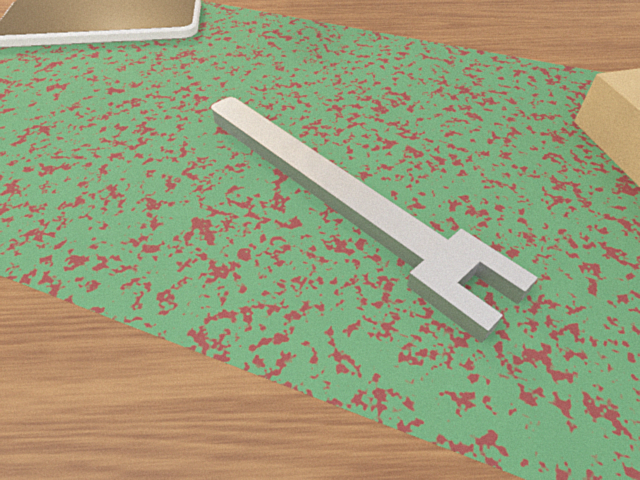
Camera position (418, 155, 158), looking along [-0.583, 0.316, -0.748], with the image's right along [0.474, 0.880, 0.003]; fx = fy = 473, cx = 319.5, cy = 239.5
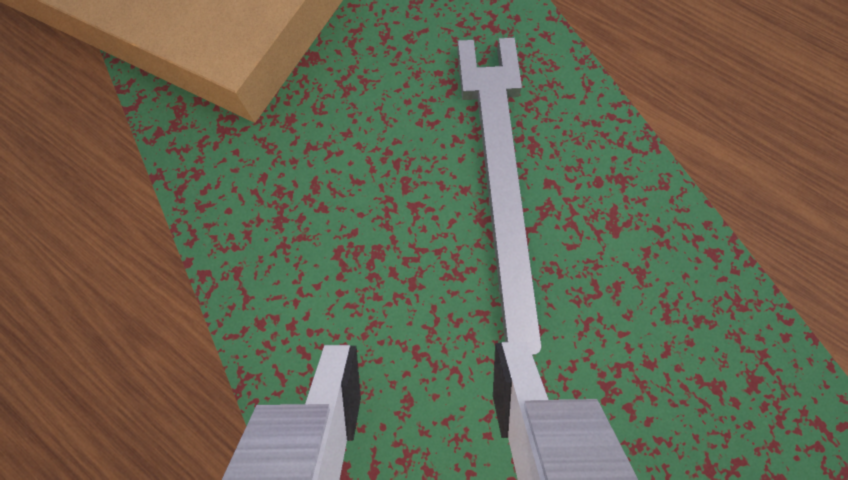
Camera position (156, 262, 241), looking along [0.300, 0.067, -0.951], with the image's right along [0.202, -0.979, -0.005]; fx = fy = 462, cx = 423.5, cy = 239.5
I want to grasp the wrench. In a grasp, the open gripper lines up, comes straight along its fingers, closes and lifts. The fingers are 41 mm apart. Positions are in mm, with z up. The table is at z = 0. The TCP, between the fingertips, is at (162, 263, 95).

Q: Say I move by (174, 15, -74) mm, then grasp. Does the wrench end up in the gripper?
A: No
